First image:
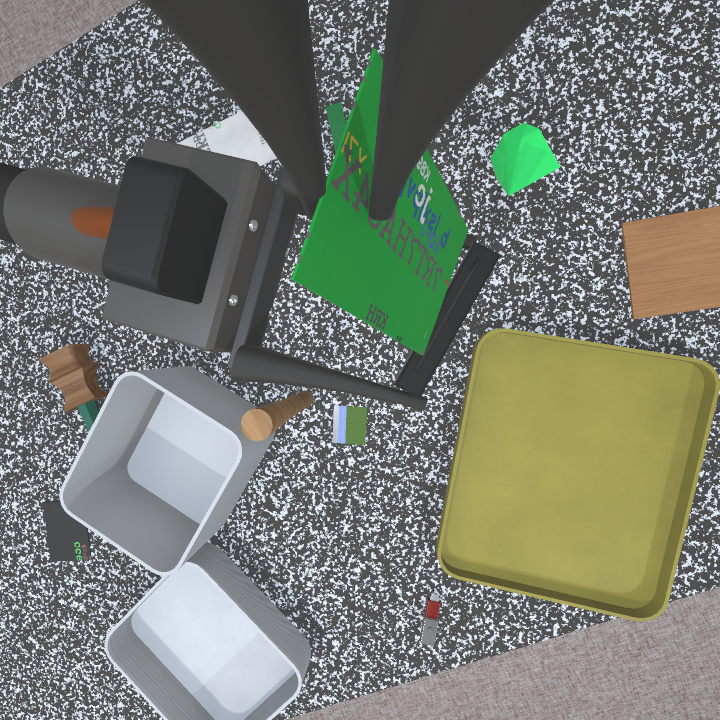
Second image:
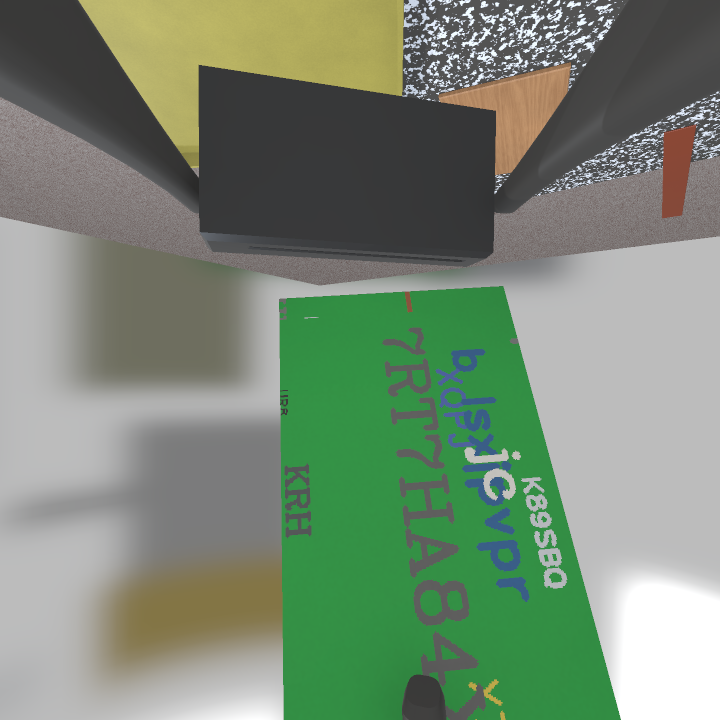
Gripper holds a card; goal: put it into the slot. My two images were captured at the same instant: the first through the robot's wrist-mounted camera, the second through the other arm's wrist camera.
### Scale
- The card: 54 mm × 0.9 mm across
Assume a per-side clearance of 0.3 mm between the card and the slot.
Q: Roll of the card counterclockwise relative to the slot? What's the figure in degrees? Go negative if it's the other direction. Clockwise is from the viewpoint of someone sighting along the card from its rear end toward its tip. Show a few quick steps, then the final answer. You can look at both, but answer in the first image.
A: Across its tip, its midline runs from [423, 352] to [466, 233]
Matched to the slot, that would run from [414, 348] to [476, 235]
So it's rolled about 10° counterclockwise
Answer: 10
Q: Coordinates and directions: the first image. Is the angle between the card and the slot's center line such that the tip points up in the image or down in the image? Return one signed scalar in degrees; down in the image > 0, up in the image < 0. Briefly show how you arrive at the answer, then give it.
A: Tip at [445, 292]
50 mm back along its center line: [396, 237]
If it were straight, that would be at [463, 266]
The difference has a component of 35.1 px up in the image
At about 3.49 px/mm, that's 35.1 / 3.49 = 10.1 mm
Its rear end leans asin(10.1 / 50) = 12° that way, so its tip points down in the image
Answer: 12
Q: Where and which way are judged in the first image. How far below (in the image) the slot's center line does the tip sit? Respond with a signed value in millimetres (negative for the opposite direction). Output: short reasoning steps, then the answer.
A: Tip at [445, 292], slot at [447, 315]
Gap along the axis ≈ 10.0 mm
Pushed straight in, it lands at [442, 296]
Its miss has a component of 18.8 px up in the image
Scale that way ≈ 2.33 px/mm
Offset = 18.8 / 2.33 = 8.1 mm
Answer: -8.1
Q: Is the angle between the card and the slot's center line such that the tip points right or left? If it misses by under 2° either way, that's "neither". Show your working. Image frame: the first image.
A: Tip at [445, 292]
50 mm back along its center line: [396, 237]
If it were straight, that would be at [463, 266]
The difference has a component of 66.2 px left
At about 3.51 px/mm, that's 66.2 / 3.51 = 18.9 mm
Its rear end leans asin(18.9 / 50) = 22° that way, so its tip points right
Answer: right
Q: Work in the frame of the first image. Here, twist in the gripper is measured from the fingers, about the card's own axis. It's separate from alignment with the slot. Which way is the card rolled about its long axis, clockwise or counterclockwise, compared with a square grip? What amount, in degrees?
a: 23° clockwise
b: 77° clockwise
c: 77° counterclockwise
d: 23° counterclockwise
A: a
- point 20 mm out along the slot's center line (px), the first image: [453, 310]
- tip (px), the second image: [392, 292]
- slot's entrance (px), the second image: [362, 254]
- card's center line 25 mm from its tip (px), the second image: [406, 390]
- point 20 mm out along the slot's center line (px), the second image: [361, 335]
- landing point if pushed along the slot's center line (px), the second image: [393, 250]
